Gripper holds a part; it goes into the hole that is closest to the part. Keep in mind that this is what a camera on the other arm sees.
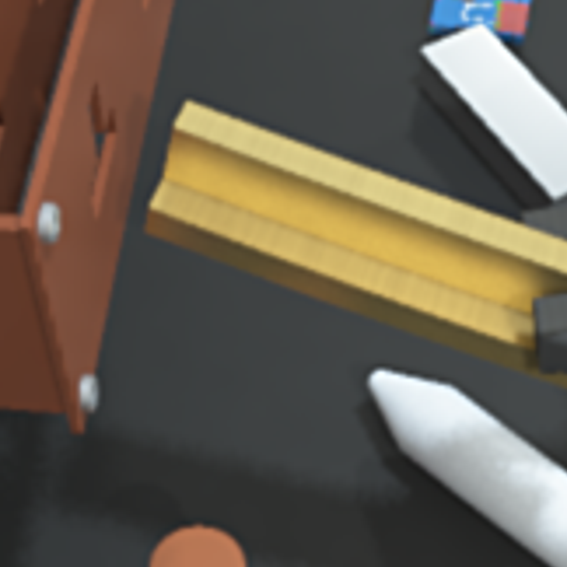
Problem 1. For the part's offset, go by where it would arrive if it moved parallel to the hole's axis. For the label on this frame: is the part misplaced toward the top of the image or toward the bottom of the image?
Bottom

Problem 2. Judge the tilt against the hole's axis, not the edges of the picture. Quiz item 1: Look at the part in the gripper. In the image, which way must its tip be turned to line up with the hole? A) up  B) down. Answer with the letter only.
B

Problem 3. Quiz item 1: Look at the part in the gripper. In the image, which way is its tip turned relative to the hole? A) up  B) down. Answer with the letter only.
A

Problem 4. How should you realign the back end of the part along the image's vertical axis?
Tilt it up
